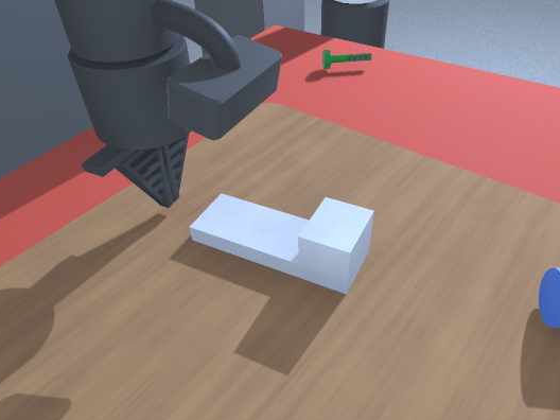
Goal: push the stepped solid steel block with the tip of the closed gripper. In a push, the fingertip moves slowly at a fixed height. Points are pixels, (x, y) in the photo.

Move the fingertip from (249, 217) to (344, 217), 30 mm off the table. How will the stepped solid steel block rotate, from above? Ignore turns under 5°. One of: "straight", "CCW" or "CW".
straight

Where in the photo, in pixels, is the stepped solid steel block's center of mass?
(297, 238)

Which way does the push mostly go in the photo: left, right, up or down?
right
